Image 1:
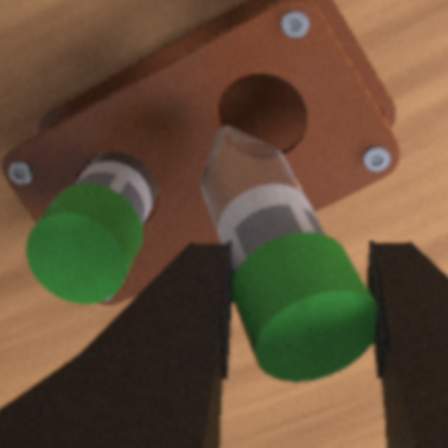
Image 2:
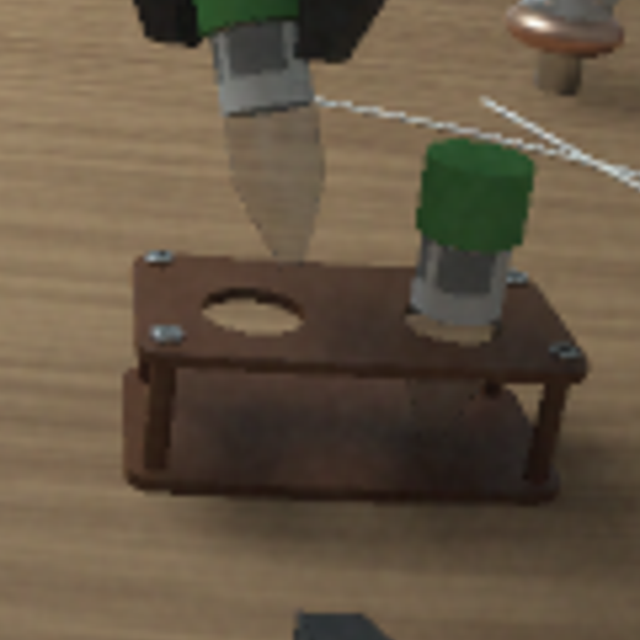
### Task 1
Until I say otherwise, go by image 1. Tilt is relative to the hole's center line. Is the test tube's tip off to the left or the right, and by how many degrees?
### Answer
The left, 25°
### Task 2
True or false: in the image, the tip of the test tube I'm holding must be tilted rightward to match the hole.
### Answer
True
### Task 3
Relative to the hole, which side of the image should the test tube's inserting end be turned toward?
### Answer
Right
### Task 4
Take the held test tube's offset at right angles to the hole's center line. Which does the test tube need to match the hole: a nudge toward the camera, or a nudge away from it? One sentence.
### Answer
It needs a nudge toward the camera.
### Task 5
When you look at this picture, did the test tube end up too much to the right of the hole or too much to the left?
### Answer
left
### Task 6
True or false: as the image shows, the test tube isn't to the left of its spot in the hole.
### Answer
False
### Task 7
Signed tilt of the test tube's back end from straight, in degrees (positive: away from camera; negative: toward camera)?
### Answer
+6°
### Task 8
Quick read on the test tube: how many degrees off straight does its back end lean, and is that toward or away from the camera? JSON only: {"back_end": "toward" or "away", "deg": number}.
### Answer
{"back_end": "away", "deg": 6}
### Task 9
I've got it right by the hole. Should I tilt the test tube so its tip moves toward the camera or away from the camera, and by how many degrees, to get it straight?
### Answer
Tip away from the camera, 6°
